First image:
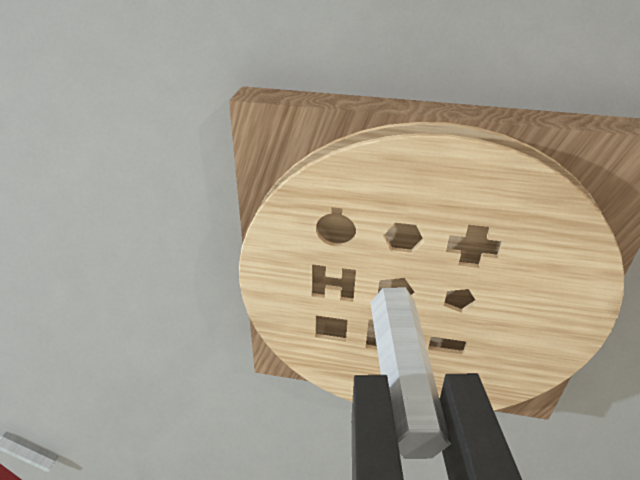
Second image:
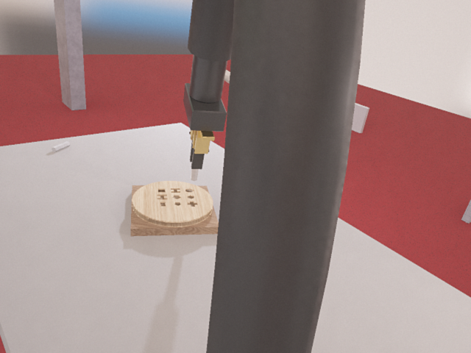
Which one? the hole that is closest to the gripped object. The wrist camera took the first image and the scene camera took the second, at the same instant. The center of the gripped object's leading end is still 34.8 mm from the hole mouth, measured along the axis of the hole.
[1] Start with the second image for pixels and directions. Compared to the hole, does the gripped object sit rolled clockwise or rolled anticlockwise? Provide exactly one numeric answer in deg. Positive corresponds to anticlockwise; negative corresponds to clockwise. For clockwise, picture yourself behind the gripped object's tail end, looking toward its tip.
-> 2

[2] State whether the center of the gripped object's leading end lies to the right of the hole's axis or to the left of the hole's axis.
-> right

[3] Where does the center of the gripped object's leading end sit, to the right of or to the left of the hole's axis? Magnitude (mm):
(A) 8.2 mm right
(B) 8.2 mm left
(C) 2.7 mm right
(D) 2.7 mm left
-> C

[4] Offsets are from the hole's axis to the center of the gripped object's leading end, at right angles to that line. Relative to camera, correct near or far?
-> Near

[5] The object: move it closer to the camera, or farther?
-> Closer

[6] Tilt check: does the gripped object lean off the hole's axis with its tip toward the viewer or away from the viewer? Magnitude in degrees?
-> away, 11 deg
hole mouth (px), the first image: [403, 238]
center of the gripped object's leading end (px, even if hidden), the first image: [392, 301]
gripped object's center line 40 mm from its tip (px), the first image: [418, 430]
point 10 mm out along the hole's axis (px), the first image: [402, 256]
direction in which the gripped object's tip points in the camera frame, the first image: [-0.01, -0.58, 0.81]
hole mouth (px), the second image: [190, 196]
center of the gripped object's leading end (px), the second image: [193, 179]
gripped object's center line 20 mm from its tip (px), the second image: [194, 170]
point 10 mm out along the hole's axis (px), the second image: [191, 192]
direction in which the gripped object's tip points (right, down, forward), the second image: [-0.17, 0.78, 0.60]
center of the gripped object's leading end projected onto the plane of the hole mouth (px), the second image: [192, 196]
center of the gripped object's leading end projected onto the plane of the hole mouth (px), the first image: [397, 230]

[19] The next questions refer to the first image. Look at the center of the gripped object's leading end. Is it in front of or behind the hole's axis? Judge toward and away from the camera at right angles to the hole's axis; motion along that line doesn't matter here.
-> in front

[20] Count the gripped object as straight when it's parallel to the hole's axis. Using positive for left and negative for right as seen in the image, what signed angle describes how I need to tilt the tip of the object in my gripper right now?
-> -11°
